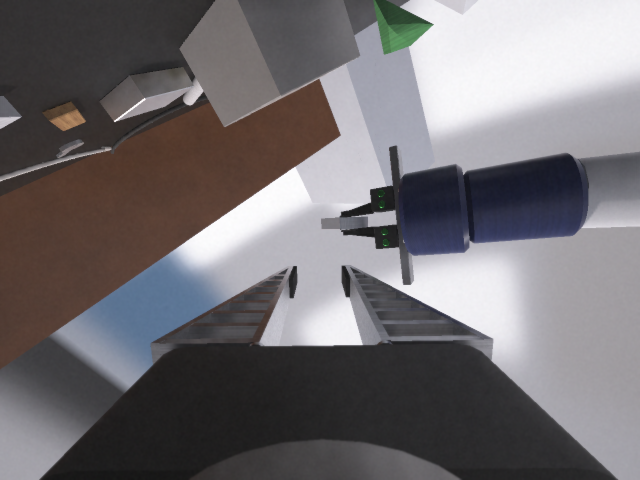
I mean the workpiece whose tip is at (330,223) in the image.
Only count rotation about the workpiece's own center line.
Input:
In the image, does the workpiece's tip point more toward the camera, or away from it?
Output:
toward
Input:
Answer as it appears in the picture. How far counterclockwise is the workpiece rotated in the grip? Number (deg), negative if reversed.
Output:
-5.4
